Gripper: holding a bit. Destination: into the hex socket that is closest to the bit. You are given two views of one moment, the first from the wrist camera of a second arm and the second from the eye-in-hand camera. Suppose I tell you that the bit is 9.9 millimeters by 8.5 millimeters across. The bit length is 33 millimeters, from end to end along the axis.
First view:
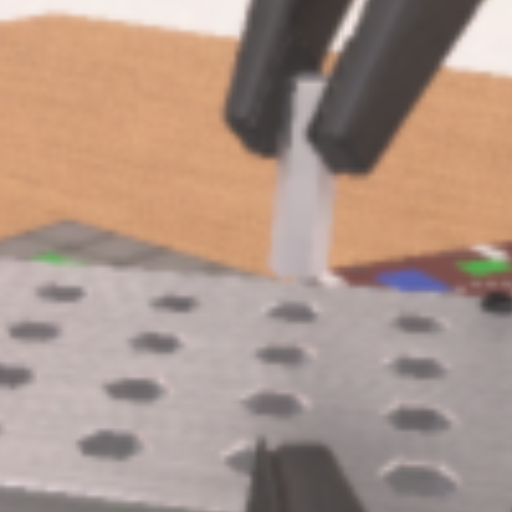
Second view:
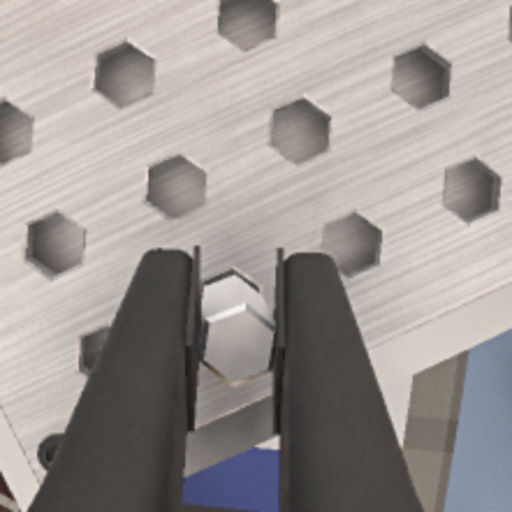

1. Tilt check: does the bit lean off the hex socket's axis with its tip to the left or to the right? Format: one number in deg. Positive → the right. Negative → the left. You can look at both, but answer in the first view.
1

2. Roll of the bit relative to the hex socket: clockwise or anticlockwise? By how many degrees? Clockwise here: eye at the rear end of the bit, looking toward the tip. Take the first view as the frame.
clockwise, 4°

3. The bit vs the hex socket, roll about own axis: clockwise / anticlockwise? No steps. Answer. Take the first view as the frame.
clockwise

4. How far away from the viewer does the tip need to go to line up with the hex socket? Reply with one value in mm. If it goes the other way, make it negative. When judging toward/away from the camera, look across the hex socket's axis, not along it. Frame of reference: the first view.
-0.1

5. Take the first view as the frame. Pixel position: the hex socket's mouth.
(293, 311)

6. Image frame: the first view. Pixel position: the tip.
(297, 274)

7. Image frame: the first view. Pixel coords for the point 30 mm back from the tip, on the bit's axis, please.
(314, 94)

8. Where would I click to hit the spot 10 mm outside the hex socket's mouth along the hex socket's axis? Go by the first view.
(299, 256)

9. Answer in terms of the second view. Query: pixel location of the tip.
(230, 307)

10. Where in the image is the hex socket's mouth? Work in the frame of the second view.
(229, 302)

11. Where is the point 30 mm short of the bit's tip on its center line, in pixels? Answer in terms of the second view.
(238, 342)

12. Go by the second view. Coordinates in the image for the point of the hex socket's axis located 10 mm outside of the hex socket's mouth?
(229, 309)

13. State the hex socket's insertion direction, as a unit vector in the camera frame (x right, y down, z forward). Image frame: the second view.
[0.01, -0.12, 0.99]

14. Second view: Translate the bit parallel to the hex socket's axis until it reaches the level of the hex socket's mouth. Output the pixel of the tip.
(230, 302)

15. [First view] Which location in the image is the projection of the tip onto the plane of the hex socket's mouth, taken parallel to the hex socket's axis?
(292, 311)
